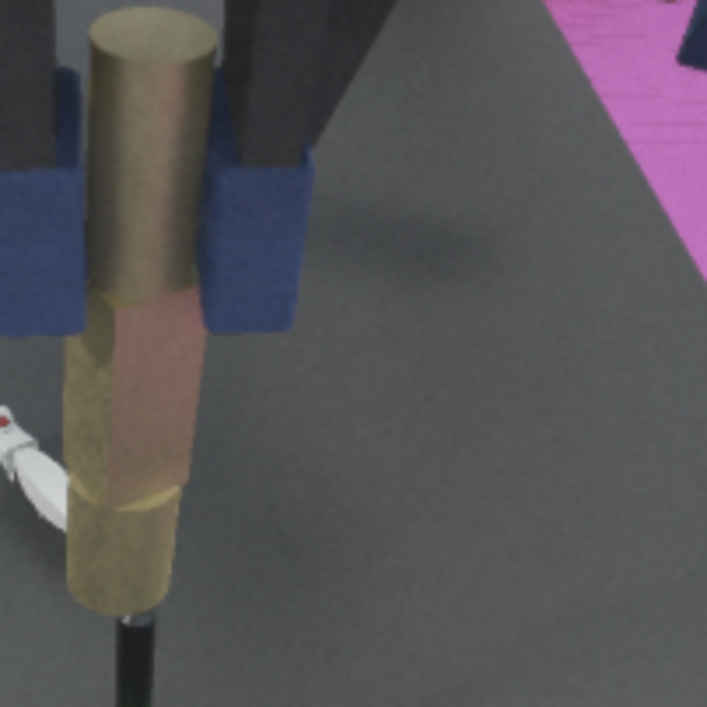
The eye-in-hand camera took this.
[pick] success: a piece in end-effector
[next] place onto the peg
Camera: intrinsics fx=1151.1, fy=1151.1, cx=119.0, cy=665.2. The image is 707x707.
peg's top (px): [136, 606]
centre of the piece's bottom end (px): [117, 579]
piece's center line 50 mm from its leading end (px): [142, 200]
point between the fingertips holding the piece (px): [140, 277]
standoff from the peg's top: 5.9 mm
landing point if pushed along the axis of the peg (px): [117, 610]
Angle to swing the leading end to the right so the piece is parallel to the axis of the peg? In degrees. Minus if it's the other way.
2.4
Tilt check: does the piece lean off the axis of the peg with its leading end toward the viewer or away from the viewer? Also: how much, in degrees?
0.0 degrees
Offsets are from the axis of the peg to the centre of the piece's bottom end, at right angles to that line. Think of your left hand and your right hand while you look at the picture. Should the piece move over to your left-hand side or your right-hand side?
It should move over to the right-hand side.
